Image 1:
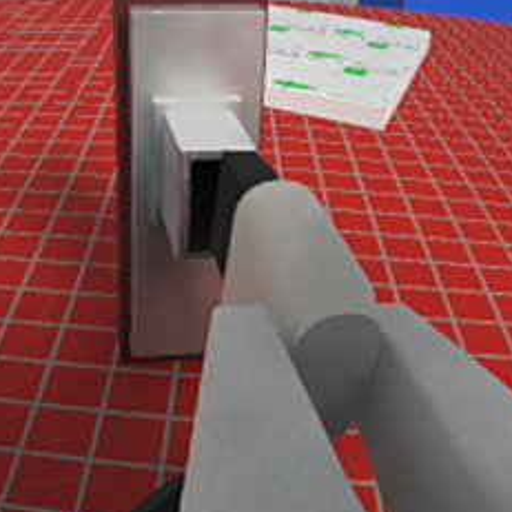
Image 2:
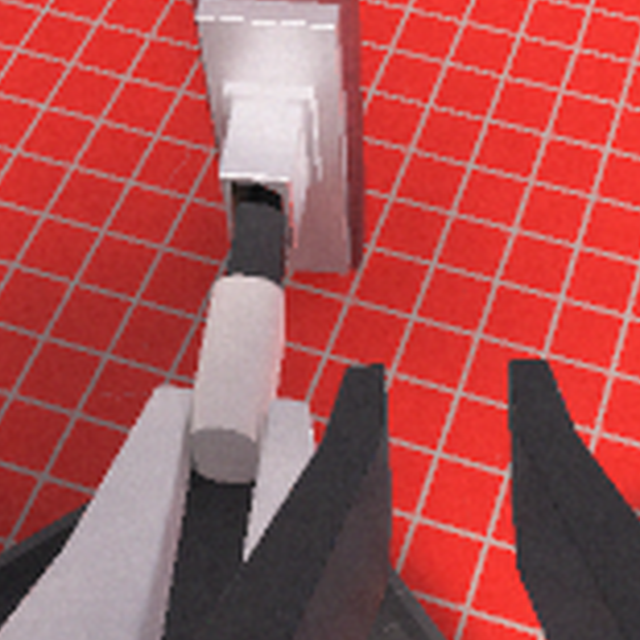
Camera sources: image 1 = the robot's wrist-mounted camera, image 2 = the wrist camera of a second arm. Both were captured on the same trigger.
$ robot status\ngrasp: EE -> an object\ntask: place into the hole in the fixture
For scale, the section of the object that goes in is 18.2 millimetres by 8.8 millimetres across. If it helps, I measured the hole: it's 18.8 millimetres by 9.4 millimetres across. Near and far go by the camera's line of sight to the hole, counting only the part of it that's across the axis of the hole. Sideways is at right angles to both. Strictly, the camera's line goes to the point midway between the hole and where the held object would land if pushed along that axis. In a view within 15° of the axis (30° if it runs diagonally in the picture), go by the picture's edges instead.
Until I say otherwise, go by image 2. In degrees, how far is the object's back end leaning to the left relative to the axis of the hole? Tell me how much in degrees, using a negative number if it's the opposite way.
0

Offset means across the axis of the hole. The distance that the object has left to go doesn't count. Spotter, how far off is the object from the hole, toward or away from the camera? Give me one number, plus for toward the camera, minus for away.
+6 mm

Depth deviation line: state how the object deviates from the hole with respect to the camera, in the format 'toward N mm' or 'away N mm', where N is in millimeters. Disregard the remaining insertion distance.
toward 6 mm

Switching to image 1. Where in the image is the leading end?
x=241, y=199

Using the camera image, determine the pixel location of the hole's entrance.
x=215, y=206

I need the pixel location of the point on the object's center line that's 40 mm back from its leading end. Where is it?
x=312, y=353

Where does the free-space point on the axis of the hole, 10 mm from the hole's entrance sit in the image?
x=226, y=234

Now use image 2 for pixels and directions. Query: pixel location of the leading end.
x=264, y=231

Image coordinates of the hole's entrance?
x=258, y=213

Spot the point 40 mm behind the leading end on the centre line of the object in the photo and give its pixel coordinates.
x=230, y=423

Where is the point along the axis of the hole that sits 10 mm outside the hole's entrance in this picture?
x=250, y=255

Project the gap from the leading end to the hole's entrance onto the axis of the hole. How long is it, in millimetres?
8 mm

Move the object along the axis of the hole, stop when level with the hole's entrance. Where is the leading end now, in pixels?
x=270, y=197

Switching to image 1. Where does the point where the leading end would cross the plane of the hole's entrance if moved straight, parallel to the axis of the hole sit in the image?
x=231, y=179
